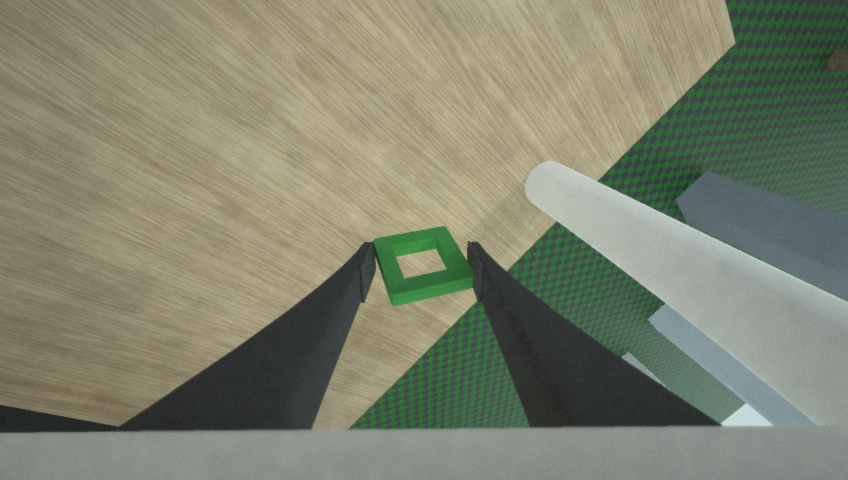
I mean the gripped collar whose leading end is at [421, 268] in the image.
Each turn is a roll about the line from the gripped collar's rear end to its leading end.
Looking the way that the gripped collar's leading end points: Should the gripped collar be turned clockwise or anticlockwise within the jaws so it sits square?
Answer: clockwise

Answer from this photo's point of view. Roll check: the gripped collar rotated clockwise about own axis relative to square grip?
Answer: no

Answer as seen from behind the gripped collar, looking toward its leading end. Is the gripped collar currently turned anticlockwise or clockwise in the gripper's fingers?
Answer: anticlockwise

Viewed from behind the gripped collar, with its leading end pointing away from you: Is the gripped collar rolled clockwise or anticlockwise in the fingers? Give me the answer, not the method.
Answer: anticlockwise
